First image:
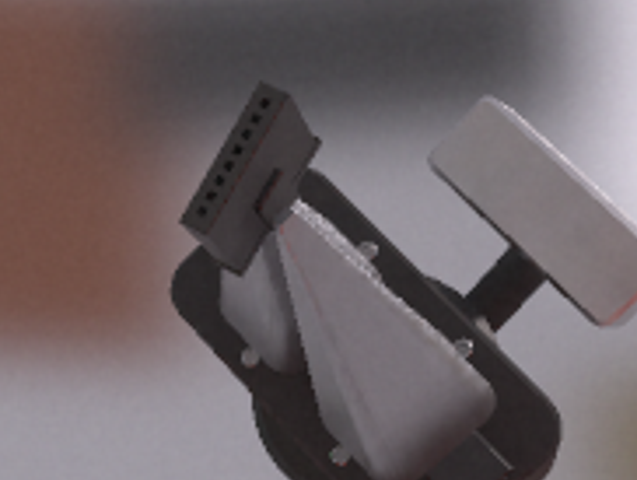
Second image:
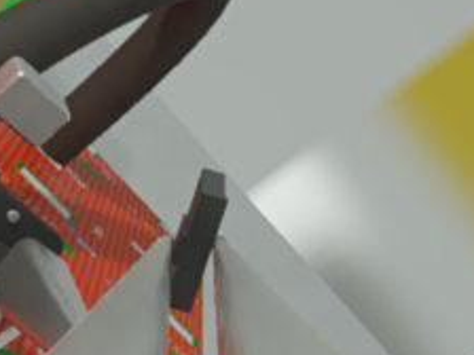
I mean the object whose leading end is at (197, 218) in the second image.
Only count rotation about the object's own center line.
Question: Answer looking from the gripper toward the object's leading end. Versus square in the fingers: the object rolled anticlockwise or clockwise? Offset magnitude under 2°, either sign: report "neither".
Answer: Clockwise
